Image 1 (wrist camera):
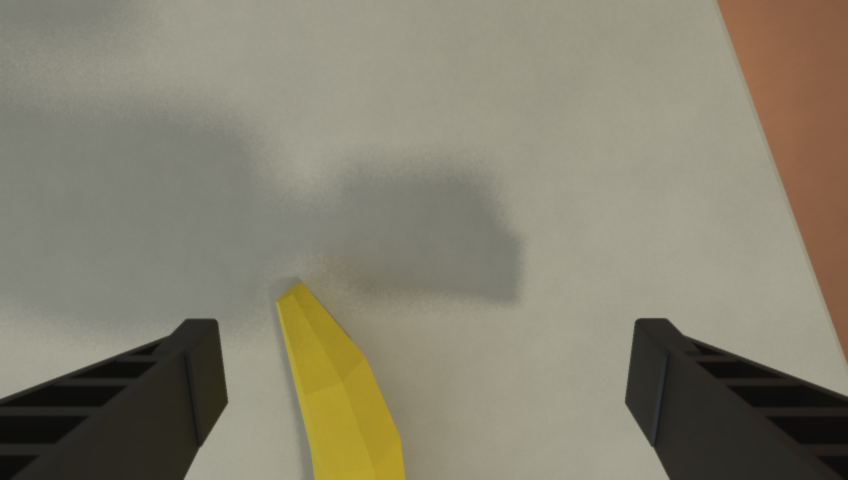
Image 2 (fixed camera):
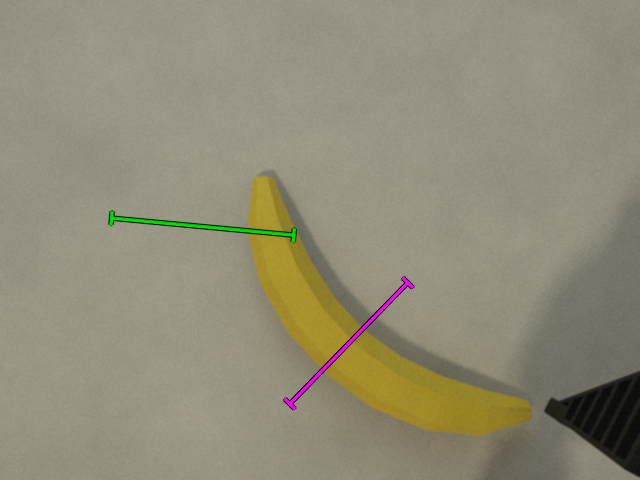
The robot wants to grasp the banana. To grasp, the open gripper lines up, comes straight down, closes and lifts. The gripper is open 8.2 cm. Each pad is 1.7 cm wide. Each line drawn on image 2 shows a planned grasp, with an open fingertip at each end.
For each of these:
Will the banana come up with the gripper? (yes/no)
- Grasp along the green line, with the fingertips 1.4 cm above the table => no
